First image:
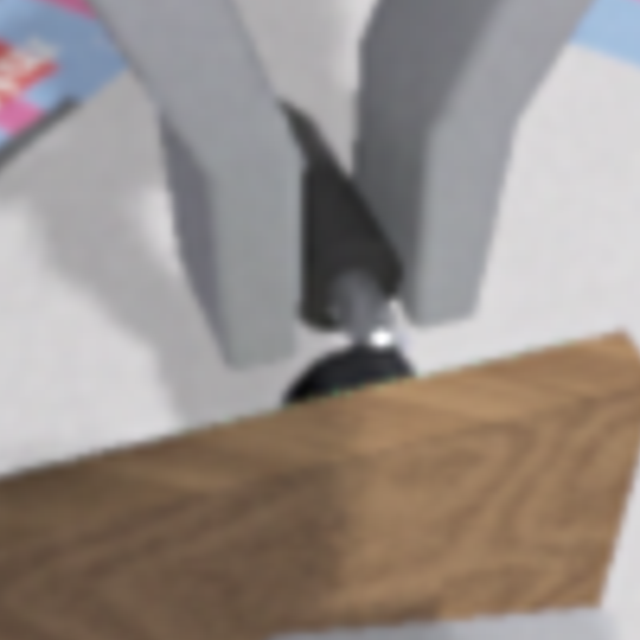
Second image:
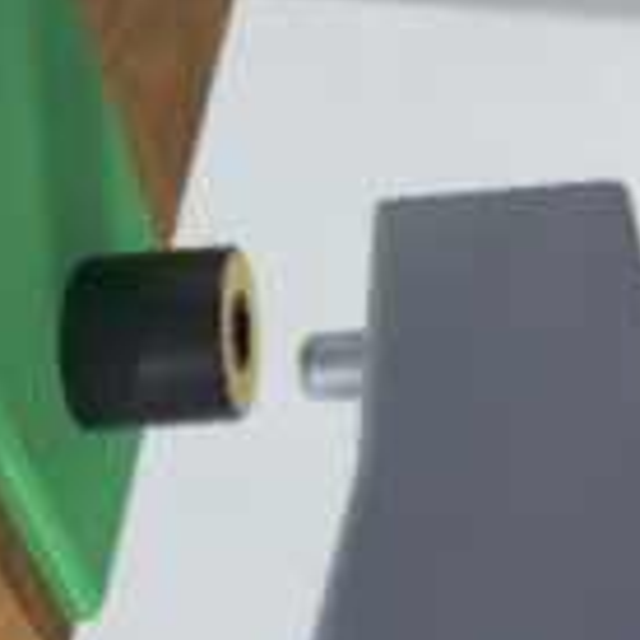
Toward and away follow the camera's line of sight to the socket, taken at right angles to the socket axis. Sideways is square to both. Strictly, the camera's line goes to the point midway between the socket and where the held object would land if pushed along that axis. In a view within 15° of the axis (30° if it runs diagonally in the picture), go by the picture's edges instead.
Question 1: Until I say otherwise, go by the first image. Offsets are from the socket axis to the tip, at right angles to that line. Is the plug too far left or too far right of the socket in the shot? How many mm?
Right, 5 mm

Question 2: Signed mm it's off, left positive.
-5 mm

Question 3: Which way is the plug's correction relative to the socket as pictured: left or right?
Left

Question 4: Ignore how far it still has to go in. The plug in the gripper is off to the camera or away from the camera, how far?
Away from the camera, 3 mm.

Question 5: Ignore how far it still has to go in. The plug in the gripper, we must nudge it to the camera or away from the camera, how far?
To the camera, 3 mm.

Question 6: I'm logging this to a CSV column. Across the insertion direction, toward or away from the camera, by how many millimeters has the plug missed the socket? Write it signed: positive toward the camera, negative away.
-3
